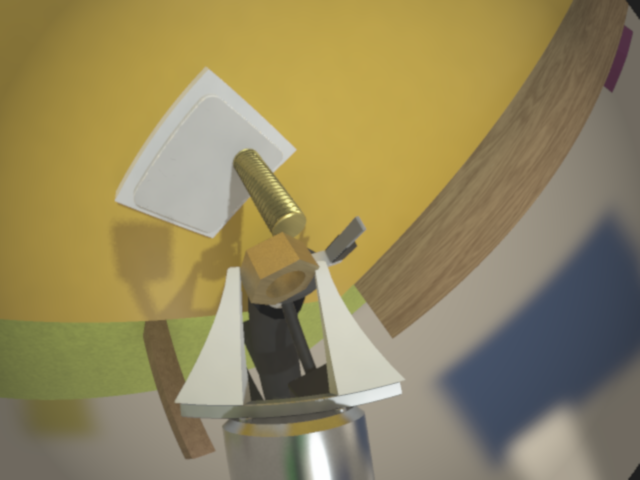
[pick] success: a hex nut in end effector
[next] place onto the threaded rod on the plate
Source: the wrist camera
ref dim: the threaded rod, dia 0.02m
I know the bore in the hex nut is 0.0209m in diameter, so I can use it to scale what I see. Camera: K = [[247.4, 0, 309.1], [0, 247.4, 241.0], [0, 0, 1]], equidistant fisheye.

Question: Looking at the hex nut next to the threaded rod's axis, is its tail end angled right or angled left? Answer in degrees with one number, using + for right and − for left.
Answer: 0
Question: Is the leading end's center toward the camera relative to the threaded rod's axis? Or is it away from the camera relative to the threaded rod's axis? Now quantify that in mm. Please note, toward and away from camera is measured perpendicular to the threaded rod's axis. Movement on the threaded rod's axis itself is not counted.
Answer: away, 4.1 mm
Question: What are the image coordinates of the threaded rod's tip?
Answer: (290, 228)
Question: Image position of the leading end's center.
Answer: (270, 258)
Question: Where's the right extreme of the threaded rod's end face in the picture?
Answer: (305, 218)
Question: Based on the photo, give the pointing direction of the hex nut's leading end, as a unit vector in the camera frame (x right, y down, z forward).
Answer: [-0.49, -0.71, 0.51]
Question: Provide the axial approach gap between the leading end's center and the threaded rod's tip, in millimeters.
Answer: 6.8 mm
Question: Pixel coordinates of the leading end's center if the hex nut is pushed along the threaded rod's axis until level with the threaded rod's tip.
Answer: (265, 248)
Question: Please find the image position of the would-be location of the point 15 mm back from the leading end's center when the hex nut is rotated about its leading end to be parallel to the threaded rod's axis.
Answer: (284, 281)
